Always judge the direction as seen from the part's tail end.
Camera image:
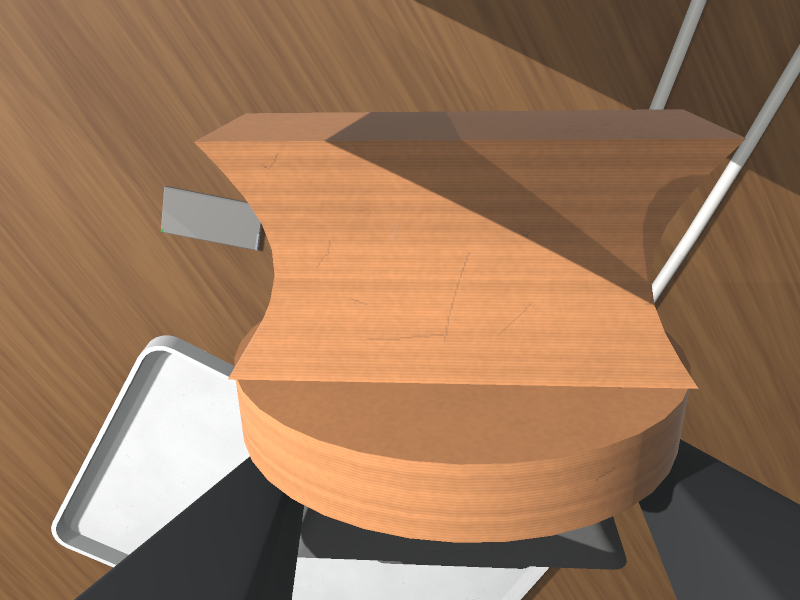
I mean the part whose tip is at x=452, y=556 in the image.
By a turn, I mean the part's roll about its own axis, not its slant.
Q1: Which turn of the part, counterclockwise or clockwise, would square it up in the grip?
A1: Counterclockwise
